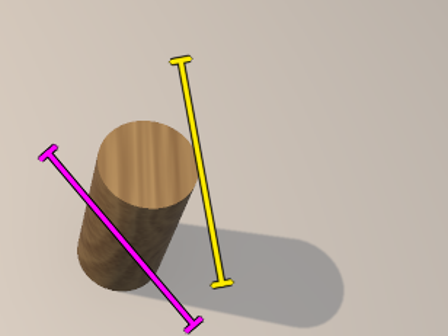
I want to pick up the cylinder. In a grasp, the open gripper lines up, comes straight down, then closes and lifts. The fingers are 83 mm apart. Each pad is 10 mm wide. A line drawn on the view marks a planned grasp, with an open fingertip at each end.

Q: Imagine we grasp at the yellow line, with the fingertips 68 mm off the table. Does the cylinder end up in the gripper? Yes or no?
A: No
